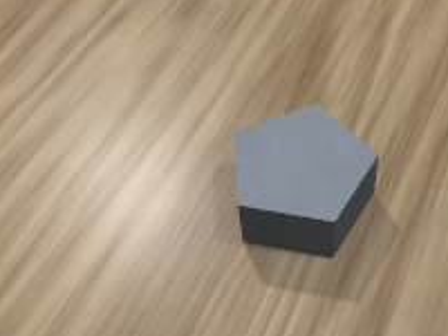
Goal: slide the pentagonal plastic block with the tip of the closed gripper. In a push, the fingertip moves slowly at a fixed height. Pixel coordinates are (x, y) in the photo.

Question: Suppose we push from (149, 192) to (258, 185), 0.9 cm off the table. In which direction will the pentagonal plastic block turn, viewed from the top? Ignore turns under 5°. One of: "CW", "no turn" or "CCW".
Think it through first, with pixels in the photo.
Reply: In the photo, it goes mostly right.
The center of mass is at (300, 180).
The push's line passes through the center of mass.
Pushing right, through the center of mass, slides it with almost no turn.
Answer: no turn
